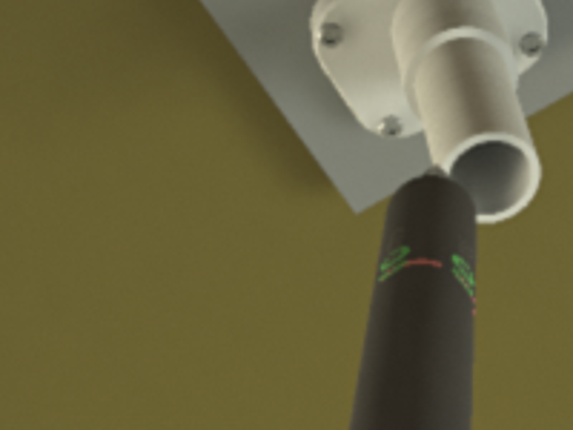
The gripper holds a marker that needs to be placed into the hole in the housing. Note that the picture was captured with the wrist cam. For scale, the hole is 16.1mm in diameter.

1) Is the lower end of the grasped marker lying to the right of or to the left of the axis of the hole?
Left
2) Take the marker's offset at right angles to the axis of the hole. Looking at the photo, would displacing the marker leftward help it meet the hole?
No
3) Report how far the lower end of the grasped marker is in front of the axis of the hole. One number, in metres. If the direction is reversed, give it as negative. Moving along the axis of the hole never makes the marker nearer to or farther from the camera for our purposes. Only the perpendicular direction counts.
0.0069
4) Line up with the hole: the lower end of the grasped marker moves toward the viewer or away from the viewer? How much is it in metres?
Away, 0.0069 m
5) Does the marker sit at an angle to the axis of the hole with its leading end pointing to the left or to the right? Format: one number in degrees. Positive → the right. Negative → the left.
6
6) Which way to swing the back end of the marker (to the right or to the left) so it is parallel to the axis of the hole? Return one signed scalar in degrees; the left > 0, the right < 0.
-6
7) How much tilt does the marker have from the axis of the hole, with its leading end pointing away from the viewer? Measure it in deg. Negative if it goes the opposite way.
16
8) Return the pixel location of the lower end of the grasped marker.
(436, 167)
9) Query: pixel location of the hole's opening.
(489, 178)
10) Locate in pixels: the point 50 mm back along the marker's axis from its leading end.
(426, 274)
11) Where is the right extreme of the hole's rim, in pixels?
(530, 166)
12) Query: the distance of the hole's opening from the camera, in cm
28.3 cm
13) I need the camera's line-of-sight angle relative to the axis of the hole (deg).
35°
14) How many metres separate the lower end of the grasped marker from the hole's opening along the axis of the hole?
0.0019 m
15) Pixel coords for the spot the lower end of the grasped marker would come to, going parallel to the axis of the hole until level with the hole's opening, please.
(435, 161)
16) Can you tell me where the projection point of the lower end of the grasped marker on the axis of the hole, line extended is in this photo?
(491, 184)
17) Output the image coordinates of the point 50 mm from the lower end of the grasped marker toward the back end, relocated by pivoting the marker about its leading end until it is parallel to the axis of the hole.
(480, 341)
